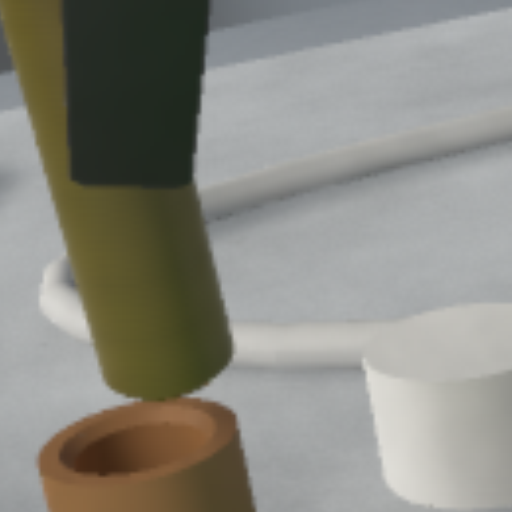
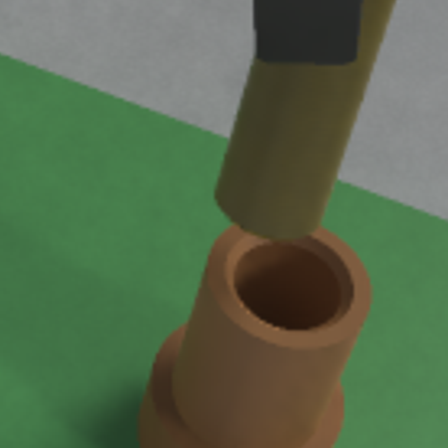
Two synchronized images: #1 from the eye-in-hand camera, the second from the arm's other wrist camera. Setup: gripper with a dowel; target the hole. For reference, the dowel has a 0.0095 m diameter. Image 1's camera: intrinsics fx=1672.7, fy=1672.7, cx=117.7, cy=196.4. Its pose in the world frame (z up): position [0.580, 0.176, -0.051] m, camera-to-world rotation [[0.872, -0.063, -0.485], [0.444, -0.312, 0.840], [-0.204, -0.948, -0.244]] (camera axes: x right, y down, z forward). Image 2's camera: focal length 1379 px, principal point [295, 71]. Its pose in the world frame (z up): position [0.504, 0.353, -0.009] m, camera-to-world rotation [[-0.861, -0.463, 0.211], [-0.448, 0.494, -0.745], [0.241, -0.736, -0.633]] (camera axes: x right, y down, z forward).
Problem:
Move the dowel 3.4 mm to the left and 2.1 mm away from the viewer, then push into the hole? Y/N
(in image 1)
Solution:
No. Tilt the dowel's rear end 2 deg to the right and 12 deg away from the viewer, pivoting on its bottom. Then make that move, and guide it straight in.
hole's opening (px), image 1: [137, 439]
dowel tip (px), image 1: [170, 367]
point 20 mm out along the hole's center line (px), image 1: [78, 175]
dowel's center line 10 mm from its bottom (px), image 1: [138, 245]
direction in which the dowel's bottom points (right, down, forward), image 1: [0.23, 0.87, 0.45]
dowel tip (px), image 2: [266, 211]
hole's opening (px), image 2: [290, 278]
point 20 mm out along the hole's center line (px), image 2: [351, 112]
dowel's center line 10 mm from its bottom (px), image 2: [297, 112]
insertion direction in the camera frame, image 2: [-0.24, 0.74, 0.63]
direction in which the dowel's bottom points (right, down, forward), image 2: [-0.27, 0.85, 0.45]
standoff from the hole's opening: 5.6 mm
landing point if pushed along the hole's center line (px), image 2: [251, 255]
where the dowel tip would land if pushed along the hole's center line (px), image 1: [185, 440]
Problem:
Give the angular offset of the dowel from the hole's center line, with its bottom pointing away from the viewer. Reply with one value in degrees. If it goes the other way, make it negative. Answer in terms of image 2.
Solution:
-13
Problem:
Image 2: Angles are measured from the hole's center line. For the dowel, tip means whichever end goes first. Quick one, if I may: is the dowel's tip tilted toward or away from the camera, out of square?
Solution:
Toward
